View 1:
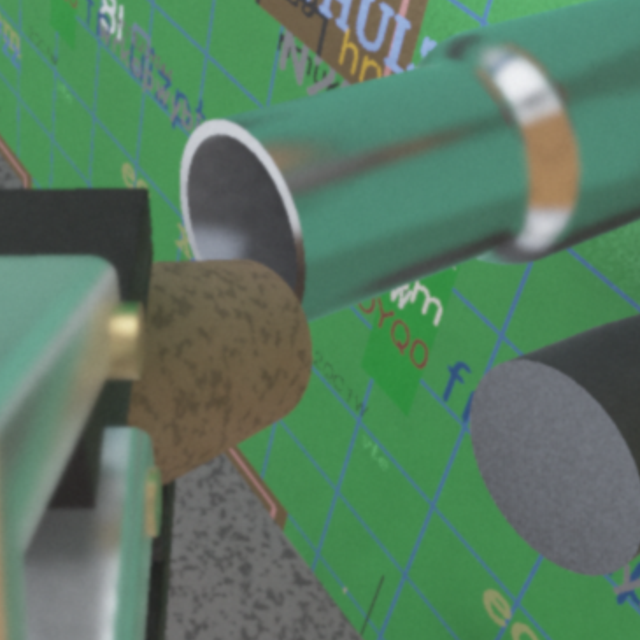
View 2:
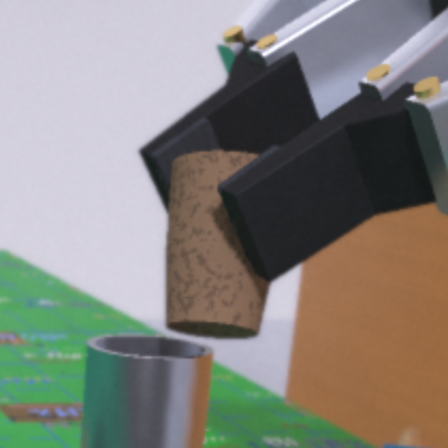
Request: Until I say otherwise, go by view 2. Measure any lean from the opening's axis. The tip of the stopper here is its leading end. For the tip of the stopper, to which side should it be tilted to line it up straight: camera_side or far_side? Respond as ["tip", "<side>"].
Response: ["tip", "far_side"]

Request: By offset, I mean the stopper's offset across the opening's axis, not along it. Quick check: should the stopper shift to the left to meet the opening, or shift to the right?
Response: It should shift to the left.

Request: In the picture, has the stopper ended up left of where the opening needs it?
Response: No

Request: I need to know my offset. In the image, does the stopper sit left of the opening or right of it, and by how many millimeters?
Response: Right of it, 12.6 mm

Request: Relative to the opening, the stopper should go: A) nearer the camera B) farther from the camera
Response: B

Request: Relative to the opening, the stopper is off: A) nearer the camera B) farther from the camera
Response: A
